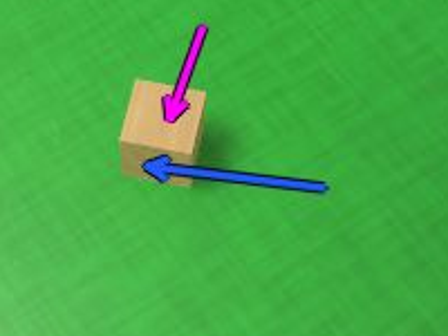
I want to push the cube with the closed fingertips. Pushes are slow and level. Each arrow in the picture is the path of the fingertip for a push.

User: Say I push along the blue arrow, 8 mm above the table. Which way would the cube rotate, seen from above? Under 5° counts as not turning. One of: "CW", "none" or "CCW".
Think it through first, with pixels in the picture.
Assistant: The push goes from [323, 187] to [147, 166].
In the picture, it goes mostly left.
The center of mass is at [163, 134]. Projected to the push's height, it's at [163, 140].
The push's line passes below the center of mass.
Pushing left, below the center of mass, turns it clockwise.
Answer: CW
